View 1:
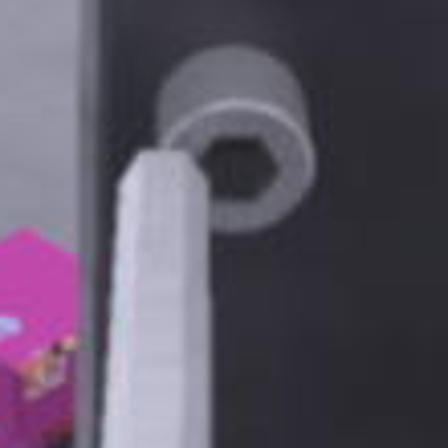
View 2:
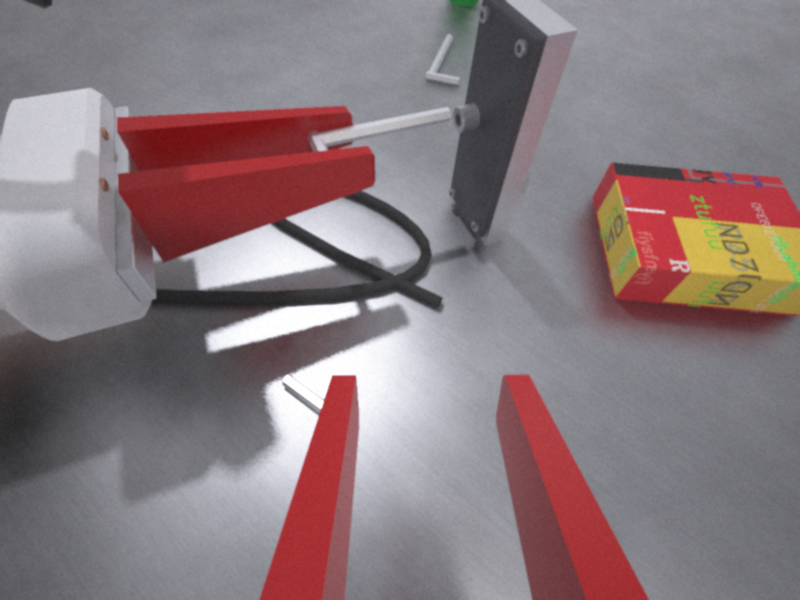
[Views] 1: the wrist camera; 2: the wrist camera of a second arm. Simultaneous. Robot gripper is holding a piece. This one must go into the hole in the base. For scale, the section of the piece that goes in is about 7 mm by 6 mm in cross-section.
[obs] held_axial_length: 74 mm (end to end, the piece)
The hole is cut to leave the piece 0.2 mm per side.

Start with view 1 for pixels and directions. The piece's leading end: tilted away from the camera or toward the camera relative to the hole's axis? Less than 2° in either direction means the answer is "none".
none
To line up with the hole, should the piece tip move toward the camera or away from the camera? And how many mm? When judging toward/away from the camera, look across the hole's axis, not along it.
0.9 mm away
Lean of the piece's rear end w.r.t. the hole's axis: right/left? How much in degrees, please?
2° left
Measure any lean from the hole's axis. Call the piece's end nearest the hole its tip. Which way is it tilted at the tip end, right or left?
right
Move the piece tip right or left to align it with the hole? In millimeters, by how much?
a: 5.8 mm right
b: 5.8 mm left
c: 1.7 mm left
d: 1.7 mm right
a
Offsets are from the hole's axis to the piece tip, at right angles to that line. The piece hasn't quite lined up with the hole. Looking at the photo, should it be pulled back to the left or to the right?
It should be pulled back to the right.
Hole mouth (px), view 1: (236, 170)
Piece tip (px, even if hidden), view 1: (164, 180)
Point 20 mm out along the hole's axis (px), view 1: (250, 316)
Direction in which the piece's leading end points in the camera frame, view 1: [0.00, -0.54, 0.84]
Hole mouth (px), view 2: (457, 120)
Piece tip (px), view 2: (448, 114)
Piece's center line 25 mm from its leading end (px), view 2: (404, 123)
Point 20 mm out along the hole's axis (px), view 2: (422, 128)
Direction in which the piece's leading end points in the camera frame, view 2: [0.93, -0.28, 0.23]
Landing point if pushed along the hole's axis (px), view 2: (452, 113)
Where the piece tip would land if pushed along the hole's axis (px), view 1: (163, 165)
